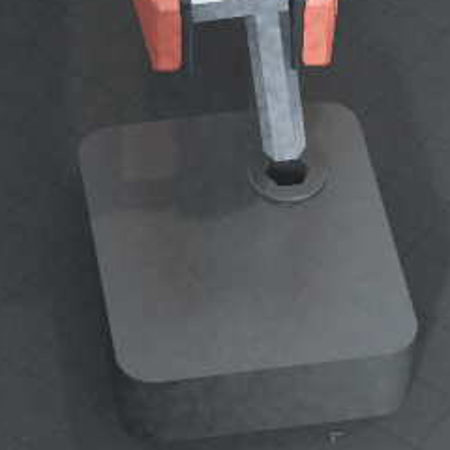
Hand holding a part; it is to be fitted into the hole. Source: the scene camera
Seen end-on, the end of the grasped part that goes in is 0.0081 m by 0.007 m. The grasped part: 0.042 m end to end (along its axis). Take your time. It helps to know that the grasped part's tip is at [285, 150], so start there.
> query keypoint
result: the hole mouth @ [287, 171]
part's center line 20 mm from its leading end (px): [274, 68]
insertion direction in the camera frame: [0.05, 0.64, 0.77]
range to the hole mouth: 48.6 cm
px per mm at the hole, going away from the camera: 3.8
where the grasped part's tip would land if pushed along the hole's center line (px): [284, 161]

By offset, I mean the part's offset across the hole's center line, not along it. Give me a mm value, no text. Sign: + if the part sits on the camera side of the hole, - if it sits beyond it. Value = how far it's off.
-2.6

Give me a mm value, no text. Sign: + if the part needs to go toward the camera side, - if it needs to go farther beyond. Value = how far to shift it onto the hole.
2.6

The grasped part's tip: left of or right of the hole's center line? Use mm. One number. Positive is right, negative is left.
-0.6

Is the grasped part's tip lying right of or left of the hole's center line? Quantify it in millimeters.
0.6 mm left

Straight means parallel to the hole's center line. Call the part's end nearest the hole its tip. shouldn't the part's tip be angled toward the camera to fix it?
no

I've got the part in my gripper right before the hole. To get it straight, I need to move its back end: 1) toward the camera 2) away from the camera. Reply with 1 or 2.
1

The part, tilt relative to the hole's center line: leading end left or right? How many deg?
8° right

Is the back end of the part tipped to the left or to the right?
left
